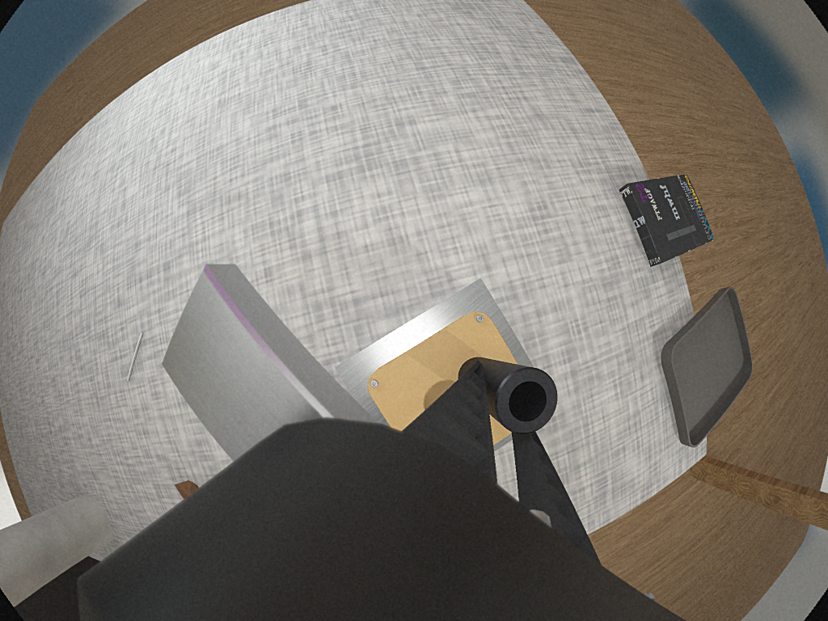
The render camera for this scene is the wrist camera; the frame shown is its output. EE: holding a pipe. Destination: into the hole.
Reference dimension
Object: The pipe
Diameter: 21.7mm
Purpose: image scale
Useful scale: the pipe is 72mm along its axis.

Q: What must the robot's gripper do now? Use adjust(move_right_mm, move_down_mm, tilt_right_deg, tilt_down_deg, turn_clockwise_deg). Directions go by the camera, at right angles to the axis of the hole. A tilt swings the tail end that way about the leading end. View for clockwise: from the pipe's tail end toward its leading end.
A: adjust(-16.5, 13.8, 0, 0, 0)
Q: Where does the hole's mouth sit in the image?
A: x=446, y=402
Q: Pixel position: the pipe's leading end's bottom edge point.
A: x=477, y=396
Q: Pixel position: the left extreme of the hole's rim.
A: x=424, y=403
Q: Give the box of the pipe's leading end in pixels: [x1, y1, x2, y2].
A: [458, 357, 496, 396]
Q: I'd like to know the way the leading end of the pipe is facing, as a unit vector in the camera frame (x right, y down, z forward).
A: [-0.02, 0.10, 0.99]
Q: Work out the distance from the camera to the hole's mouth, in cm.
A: 16.9 cm
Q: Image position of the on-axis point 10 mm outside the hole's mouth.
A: x=449, y=406
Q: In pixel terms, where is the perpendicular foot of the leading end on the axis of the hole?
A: x=447, y=403
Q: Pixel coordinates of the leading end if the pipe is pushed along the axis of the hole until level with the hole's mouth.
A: x=477, y=376
